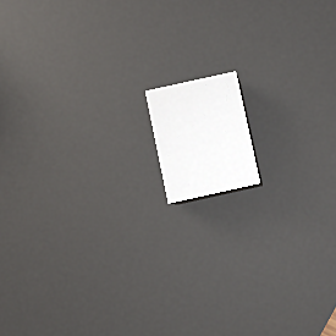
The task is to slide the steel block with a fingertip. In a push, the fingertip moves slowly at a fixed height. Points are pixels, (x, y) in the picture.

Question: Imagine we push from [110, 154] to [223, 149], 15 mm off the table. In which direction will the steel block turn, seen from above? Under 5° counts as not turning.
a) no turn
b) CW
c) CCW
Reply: c
